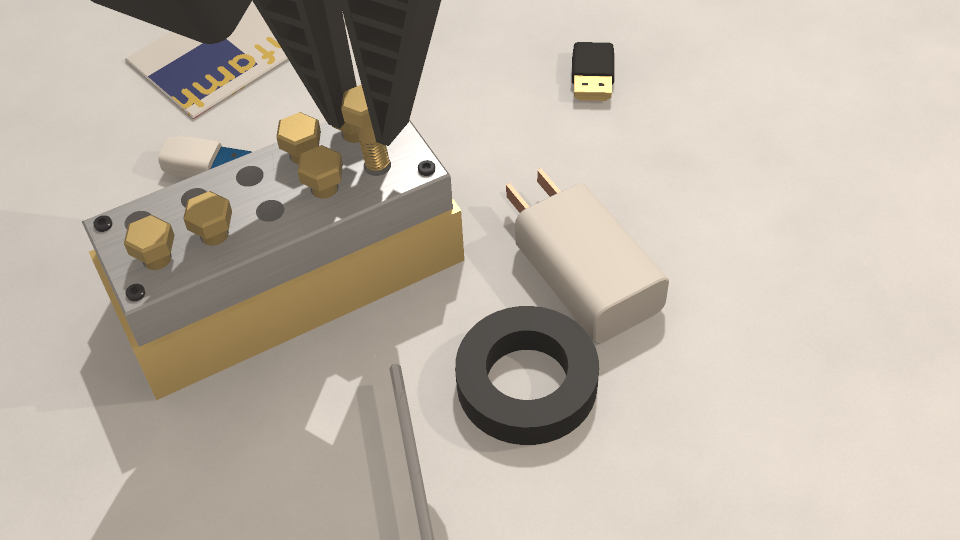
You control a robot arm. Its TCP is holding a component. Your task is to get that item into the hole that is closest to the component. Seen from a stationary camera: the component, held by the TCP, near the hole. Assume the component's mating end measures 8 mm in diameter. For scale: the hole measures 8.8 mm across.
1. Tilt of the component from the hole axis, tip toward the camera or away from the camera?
Toward

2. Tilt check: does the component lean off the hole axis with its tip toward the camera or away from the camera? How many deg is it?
2.6° toward

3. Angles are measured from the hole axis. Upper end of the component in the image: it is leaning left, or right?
left

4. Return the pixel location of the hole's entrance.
[377, 165]

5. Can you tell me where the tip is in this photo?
[377, 162]

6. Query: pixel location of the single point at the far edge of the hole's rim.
[375, 155]

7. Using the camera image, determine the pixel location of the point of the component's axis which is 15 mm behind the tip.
[369, 128]

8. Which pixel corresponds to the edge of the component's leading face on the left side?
[365, 164]

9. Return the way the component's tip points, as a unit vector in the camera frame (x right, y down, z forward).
[0.09, 0.63, 0.77]

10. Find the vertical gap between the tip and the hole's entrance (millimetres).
1.5

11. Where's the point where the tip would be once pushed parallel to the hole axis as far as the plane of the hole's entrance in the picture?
[377, 165]
